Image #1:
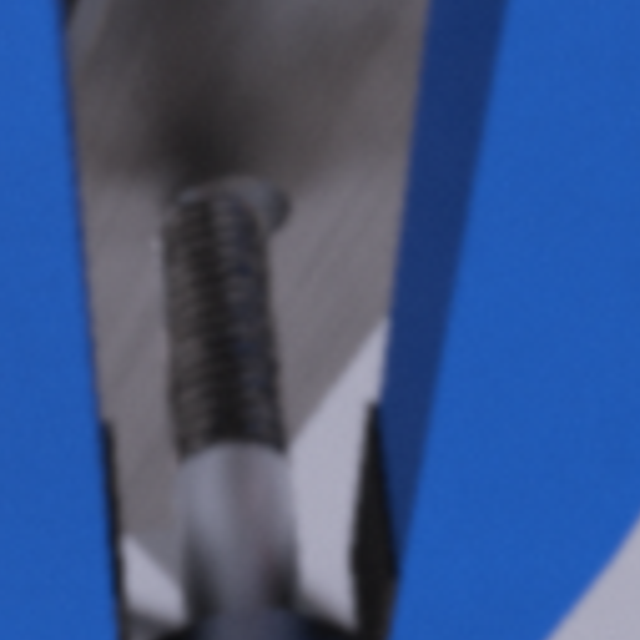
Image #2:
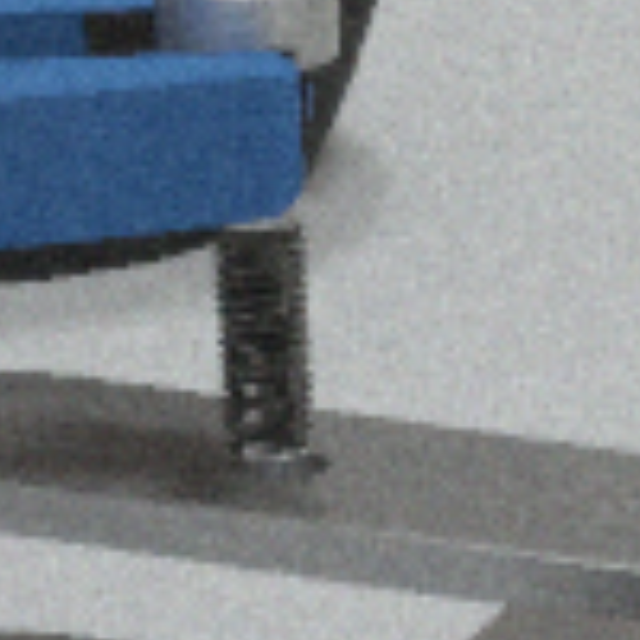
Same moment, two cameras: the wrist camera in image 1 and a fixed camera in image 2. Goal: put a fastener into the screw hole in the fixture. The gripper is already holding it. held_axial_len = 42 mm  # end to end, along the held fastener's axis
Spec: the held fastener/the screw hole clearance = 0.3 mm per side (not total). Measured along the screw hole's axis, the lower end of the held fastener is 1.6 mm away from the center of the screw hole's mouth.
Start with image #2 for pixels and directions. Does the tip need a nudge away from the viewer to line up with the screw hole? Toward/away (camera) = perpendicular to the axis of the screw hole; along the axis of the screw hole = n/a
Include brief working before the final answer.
Image #2: tip at (270, 448), screw hole at (279, 462)
Image #1: tip at (210, 230), screw hole at (229, 214)
Let g be the gap along the axis, d the offset away from image #2's camera, and s the offset to the right in image #2
s ≈ -0.8 mm
In image #2 it looks 1.1 mm out along the axis: 0.95 g + 0.3 d = 1.1
In image #1 it looks -1.4 mm across the axis (right is positive): 1.0 d - 0.05 s = -1.4
Solving: g = 1.6 mm, d = -1.4 mm
So: Yes
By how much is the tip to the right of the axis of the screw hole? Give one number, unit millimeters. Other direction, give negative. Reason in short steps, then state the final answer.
Tip at (270, 448), screw hole at (279, 462)
Gap along the axis ≈ 1.6 mm
Pushed straight in, it lands at (270, 467)
Its miss has a component of 9.3 px to the left
Scale that way ≈ 11.85 px/mm
Offset = 9.3 / 11.85 = 0.8 mm
So: -0.8
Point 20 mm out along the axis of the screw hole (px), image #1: (252, 468)
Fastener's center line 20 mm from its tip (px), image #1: (231, 473)
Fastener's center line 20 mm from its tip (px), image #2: (257, 220)
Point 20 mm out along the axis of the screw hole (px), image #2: (287, 234)
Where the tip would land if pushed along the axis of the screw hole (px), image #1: (208, 209)
